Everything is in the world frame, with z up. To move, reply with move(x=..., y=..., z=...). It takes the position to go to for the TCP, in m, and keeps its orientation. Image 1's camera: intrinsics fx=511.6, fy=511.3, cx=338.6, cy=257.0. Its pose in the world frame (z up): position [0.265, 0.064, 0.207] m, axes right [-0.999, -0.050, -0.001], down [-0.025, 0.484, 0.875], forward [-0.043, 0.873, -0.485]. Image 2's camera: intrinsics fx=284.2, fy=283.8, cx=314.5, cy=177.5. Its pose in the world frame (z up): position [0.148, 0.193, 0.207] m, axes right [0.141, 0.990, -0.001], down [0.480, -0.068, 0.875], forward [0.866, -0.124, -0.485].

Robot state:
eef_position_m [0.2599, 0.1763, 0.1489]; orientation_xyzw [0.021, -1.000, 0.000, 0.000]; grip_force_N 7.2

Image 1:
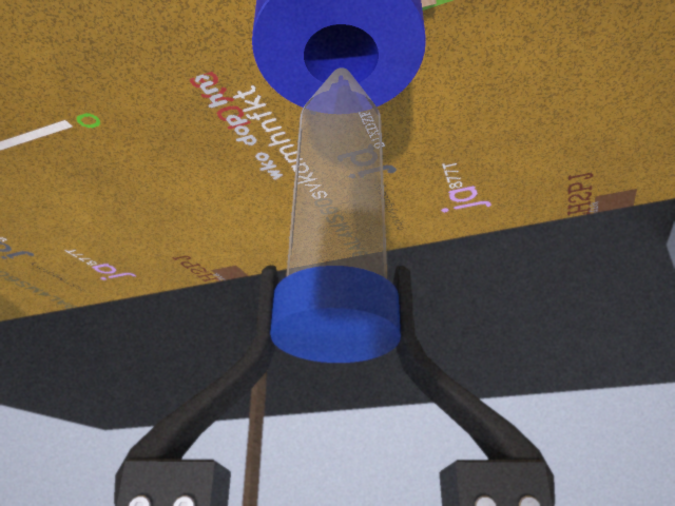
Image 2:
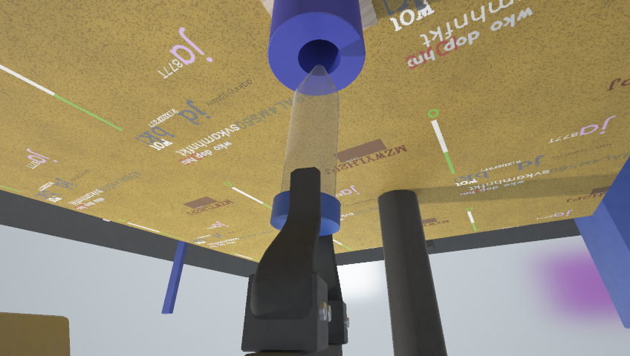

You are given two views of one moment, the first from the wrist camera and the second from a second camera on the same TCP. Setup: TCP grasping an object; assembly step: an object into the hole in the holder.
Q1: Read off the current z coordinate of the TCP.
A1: 0.1489

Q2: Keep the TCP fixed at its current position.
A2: move(x=0.2599, y=0.1763, z=0.1489)

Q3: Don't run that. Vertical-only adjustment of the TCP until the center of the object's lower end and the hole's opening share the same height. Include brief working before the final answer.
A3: Now at [0.2599, 0.1763, 0.1489]
Move by [0.0000, 0.0000, -0.0088]
x: 0.2599 + 0.0000 = 0.2599
y: 0.1763 + 0.0000 = 0.1763
z: 0.1489 - 0.0088 = 0.1401
Answer: move(x=0.2599, y=0.1763, z=0.1401)
